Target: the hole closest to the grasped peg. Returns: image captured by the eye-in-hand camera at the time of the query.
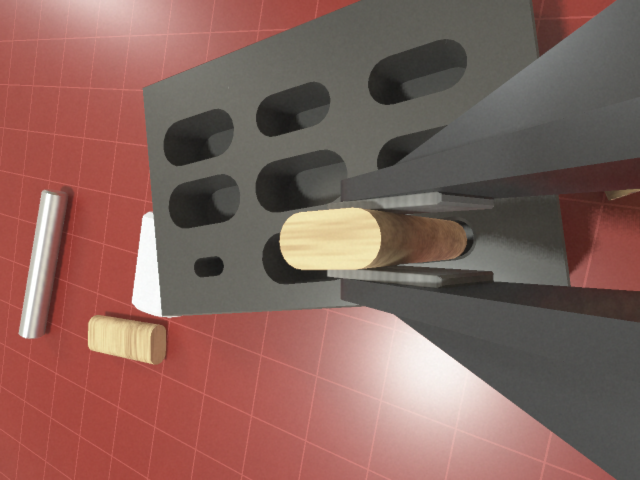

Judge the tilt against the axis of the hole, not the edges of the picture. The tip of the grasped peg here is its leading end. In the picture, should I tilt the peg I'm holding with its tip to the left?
Yes
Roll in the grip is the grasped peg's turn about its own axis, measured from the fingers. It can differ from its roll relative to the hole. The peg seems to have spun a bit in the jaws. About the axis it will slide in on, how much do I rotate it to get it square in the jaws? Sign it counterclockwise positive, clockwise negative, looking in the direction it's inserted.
-2°
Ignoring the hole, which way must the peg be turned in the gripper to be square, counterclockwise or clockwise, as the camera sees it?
It must be turned clockwise in the gripper.
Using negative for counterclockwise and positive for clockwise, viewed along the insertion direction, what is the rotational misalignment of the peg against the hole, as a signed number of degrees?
+5°
